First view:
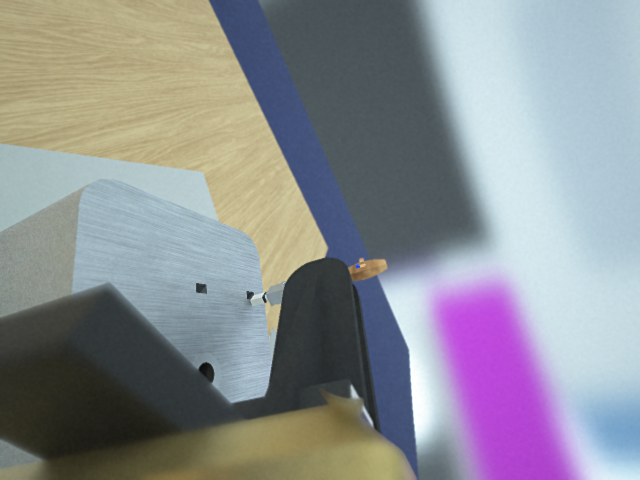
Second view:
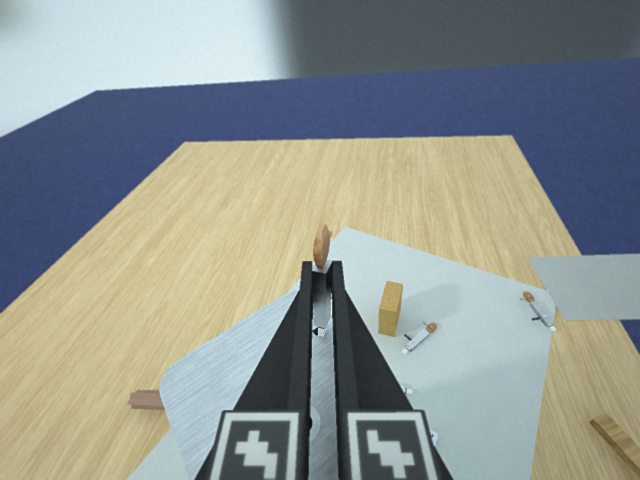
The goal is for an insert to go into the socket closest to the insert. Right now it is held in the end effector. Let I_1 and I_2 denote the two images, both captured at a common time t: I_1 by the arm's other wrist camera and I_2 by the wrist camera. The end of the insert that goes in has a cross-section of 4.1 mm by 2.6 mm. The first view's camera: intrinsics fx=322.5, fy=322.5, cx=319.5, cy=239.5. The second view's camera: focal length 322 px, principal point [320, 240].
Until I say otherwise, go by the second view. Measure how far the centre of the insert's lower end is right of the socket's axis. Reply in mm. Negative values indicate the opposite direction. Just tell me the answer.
1

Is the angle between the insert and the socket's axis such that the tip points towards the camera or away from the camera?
Towards

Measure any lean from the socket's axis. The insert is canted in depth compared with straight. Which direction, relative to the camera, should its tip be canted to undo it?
Away from the camera

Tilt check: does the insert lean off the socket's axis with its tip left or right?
Left

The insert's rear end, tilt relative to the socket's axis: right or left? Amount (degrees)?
Right, 6°

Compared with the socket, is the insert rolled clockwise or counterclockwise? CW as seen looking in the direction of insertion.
Counterclockwise

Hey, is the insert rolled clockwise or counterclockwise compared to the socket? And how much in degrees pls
Counterclockwise, 35°

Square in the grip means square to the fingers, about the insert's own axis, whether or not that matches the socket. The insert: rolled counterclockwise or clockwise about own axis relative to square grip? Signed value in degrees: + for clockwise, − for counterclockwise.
18

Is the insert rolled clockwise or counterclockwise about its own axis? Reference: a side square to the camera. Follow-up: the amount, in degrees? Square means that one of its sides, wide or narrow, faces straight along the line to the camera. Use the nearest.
Can't tell exactly from this view: somewhere between 39° clockwise and 11° clockwise. I'd look again from closer, or from another side.
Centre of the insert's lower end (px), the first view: [252, 300]
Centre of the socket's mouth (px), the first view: [250, 295]
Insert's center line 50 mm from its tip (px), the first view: [379, 265]
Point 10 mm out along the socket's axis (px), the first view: [272, 289]
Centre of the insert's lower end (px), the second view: [322, 332]
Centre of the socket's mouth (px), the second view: [318, 330]
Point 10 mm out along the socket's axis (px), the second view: [315, 316]
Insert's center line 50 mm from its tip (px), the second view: [321, 233]
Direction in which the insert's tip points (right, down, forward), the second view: [0.01, 0.82, 0.57]
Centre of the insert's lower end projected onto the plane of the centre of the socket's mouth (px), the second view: [322, 333]
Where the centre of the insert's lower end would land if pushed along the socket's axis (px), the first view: [251, 301]

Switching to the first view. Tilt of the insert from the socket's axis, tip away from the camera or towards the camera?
Towards
